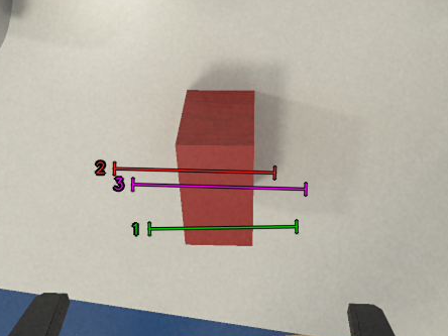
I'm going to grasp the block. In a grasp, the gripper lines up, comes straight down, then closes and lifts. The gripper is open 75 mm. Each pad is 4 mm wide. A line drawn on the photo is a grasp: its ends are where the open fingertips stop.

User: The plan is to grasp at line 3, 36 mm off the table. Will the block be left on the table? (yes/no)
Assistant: no
